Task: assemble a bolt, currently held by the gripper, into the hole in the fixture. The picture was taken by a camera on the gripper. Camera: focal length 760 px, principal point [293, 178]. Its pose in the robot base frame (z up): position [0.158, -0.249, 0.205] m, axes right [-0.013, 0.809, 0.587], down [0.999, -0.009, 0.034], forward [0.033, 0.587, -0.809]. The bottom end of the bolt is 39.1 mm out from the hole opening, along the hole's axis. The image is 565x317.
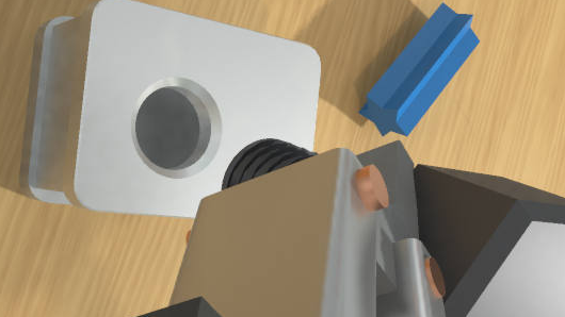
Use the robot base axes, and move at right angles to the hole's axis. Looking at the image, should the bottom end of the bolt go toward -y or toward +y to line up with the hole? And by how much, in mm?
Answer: +y, 1.7 mm
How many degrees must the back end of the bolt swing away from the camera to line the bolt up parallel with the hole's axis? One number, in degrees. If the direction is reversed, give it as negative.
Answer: 0.9
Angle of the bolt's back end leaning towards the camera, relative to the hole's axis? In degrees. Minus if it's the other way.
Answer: 0.9
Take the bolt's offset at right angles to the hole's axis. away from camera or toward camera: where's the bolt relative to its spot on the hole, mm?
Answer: toward camera, 1.6 mm
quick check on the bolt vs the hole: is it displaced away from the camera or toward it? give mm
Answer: toward the camera, 1.6 mm
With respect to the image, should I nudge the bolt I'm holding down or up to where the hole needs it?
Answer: up
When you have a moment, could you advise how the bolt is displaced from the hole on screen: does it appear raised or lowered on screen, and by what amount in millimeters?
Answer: Lowered, 12.1 mm
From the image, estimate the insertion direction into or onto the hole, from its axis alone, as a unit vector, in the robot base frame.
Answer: [0.00, 0.00, -1.00]
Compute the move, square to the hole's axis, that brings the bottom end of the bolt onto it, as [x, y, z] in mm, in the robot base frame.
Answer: [-12.1, 1.7, 0.0]
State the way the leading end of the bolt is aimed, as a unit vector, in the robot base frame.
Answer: [-0.23, 0.02, -0.97]
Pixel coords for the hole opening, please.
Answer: [178, 128]
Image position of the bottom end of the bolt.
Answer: [262, 185]
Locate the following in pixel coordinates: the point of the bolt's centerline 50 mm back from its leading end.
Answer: [443, 277]
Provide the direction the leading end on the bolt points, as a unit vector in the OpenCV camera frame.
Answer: [-0.56, -0.26, 0.79]
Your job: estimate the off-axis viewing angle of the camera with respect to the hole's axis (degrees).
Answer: 27.4°
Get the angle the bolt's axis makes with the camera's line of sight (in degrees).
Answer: 36.0°
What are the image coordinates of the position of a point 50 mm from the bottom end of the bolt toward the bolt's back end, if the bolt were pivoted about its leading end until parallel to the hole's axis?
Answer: [456, 199]
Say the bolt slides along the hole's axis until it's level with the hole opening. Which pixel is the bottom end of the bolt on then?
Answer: [171, 178]
